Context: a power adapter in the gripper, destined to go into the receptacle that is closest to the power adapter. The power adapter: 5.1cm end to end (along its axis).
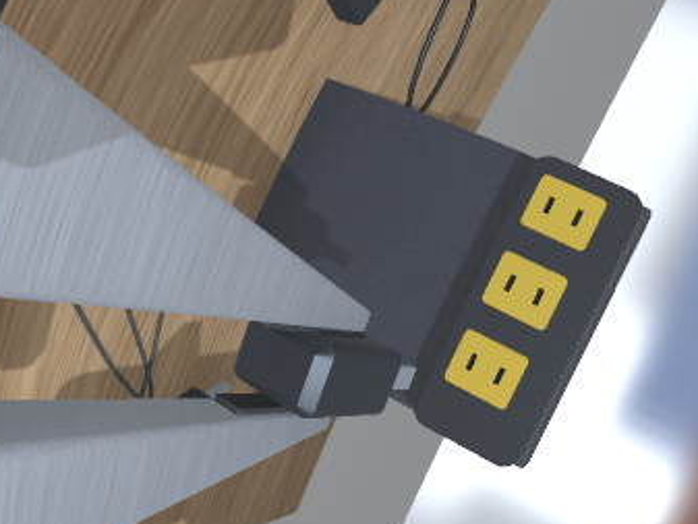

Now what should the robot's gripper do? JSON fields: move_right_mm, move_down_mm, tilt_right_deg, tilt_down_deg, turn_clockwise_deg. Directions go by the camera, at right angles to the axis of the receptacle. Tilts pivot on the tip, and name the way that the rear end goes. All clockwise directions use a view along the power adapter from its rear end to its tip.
{"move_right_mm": 4.7, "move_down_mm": 0.1, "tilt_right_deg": 8, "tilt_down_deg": 2, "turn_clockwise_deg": 3}
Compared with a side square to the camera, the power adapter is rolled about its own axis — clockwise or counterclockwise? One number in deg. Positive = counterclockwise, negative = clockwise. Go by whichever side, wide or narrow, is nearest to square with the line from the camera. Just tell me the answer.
-21
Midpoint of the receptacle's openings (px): (485, 368)
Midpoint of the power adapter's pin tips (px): (392, 368)
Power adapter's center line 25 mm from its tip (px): (341, 365)
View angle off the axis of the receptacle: 14°
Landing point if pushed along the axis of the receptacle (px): (474, 368)
